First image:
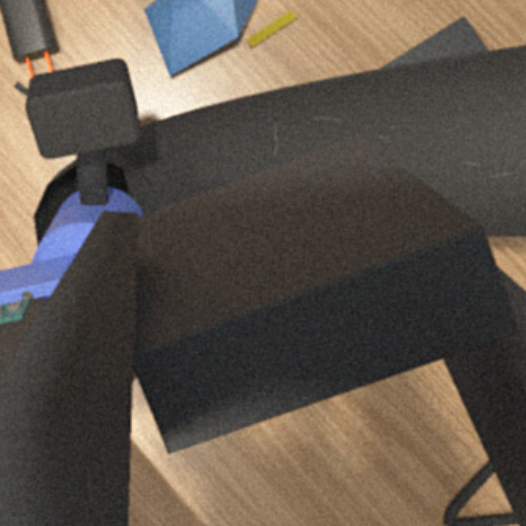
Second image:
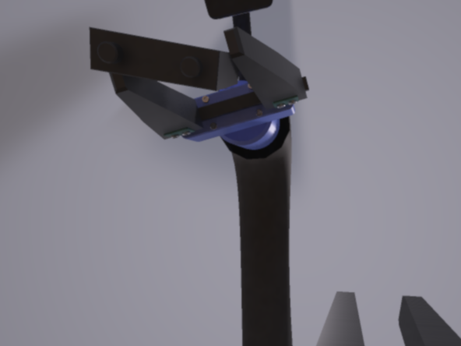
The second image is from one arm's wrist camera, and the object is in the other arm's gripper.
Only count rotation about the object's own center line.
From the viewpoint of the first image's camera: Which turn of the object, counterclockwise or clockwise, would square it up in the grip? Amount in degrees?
Clockwise, 25°
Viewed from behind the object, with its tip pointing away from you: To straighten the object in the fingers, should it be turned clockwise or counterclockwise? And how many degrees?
Clockwise, 25°
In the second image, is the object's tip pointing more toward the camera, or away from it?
Toward
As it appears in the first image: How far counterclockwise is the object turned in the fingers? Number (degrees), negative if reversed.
25
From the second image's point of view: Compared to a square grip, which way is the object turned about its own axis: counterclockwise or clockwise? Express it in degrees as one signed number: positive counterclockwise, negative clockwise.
-25
